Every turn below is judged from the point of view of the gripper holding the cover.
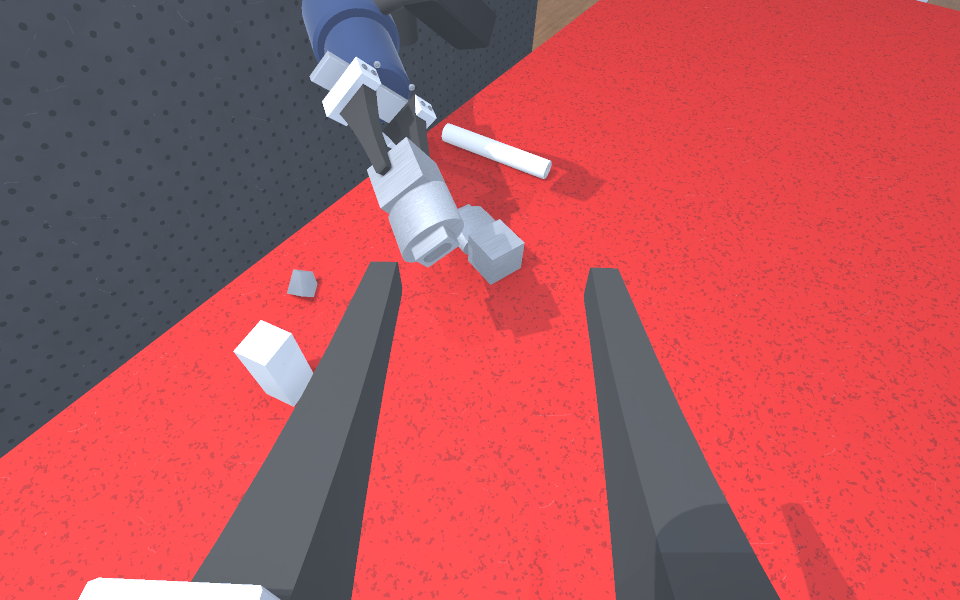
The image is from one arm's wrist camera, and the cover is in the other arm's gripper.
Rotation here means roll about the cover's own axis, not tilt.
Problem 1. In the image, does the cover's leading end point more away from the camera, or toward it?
Toward
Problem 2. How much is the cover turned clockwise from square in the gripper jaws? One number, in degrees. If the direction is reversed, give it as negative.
-11
